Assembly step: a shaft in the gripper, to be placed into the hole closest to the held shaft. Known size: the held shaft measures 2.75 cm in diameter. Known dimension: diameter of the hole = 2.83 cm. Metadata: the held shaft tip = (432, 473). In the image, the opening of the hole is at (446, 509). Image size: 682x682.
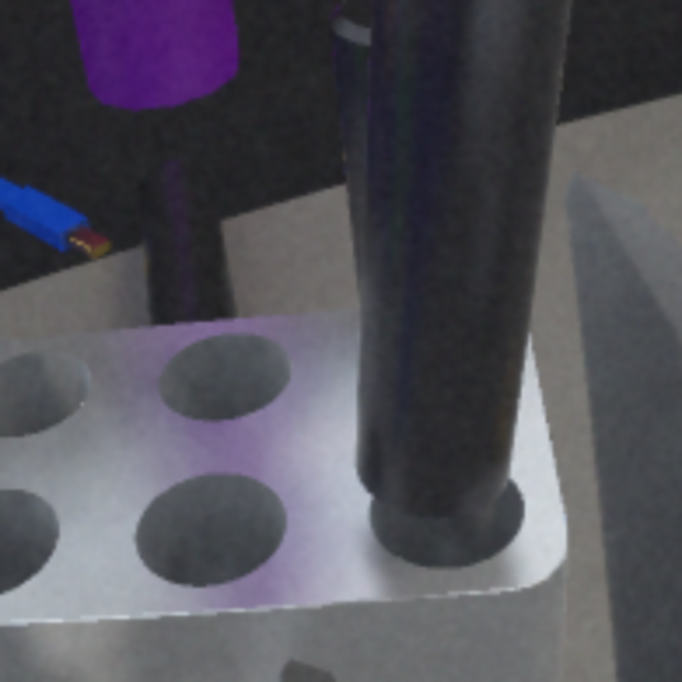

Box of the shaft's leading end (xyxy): [366, 431, 497, 518]
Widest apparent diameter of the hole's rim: 156 px
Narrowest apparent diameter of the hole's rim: 112 px
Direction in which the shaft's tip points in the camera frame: [-0.06, 0.77, 0.63]
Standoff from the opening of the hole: 6.7 mm
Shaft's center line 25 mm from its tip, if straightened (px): (424, 365)
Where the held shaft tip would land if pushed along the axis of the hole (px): (433, 499)
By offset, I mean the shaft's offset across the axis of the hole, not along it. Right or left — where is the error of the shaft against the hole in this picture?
Left
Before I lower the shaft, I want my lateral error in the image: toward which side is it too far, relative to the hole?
The left.
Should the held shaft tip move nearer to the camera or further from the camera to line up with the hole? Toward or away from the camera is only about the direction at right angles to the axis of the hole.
Nearer
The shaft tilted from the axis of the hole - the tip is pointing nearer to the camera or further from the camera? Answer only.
Nearer
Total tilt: 7°
